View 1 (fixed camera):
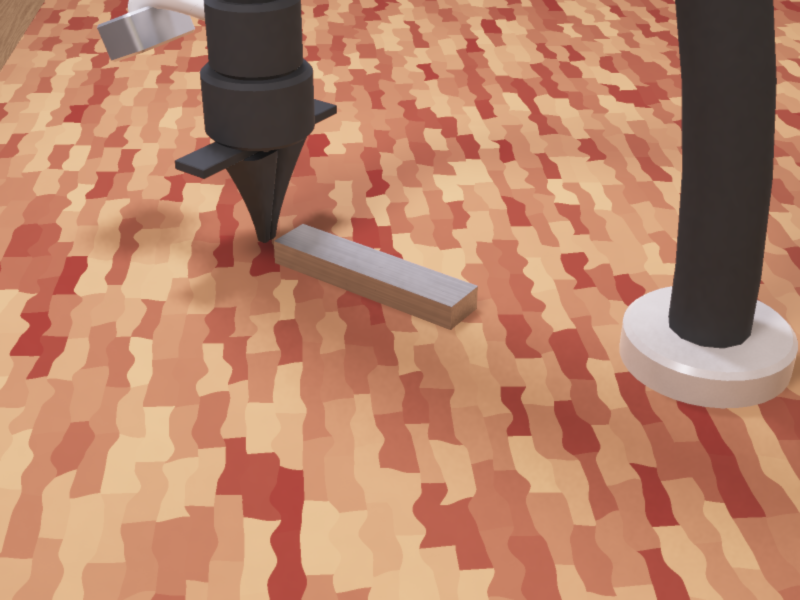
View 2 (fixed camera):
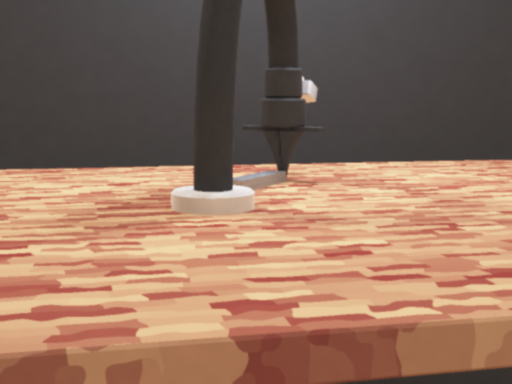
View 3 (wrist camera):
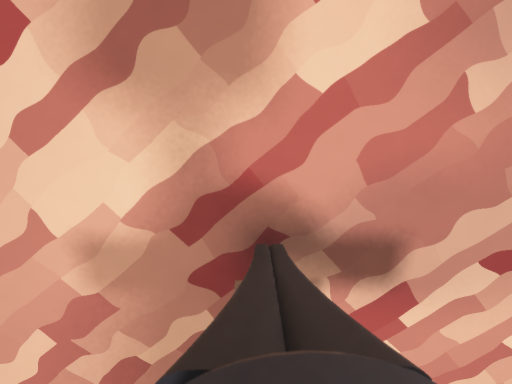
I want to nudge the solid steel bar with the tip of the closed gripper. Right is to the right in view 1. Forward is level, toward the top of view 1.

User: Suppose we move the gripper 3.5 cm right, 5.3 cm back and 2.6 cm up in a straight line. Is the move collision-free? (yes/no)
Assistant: no
